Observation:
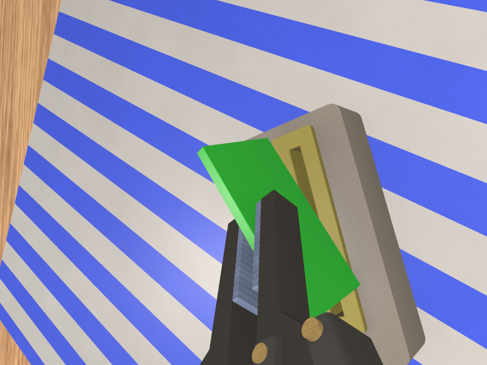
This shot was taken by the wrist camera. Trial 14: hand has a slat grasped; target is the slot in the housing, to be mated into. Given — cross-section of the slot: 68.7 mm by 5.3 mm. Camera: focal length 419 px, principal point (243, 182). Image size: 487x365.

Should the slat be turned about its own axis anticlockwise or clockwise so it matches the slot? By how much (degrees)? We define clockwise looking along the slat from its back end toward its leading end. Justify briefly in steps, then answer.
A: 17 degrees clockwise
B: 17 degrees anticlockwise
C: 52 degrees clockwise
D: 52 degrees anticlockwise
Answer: Across its leading end, its midline runs from (264, 140) to (356, 286)
Matched to the slot, that would run from (281, 129) to (336, 292)
So it's rolled about 17° anticlockwise
=> A

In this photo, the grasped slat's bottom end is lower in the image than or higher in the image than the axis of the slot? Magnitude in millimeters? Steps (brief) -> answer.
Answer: Leading end at (308, 209), slot at (315, 229)
Gap along the axis ≈ 3.7 mm
Pushed straight in, it lands at (312, 209)
Its miss has a component of 20.0 px toward the top of the picture
Scale that way ≈ 2.52 px/mm
Offset = 20.0 / 2.52 = 7.9 mm
=> higher, 7.9 mm

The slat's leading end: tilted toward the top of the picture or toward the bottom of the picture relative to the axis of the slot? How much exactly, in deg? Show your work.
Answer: Leading end at (308, 209)
30 mm back along its center line: (261, 228)
If it were straight, that would be at (266, 214)
The difference has a component of 13.3 px toward the bottom of the picture
At about 2.98 px/mm, that's 13.3 / 2.98 = 4.5 mm
Its back end leans asin(4.5 / 30) = 9° that way, so its leading end points toward the top of the picture
=> up, 9 degrees

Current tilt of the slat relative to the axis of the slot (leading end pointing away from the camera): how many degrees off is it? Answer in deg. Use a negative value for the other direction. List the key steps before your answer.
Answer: Leading end at (308, 209)
30 mm back along its center line: (261, 228)
If it were straight, that would be at (266, 214)
The difference has a component of 7.8 px further from the camera
At about 2.46 px/mm, that's 7.8 / 2.46 = 3.2 mm
Its back end leans asin(3.2 / 30) = 6° that way, so its leading end points nearer to the camera
=> -6
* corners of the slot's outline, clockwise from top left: (288, 150), (299, 145), (343, 316), (331, 317)
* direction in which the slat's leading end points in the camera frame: [0.65, -0.16, 0.74]
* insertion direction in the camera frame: [0.59, 0.01, 0.80]
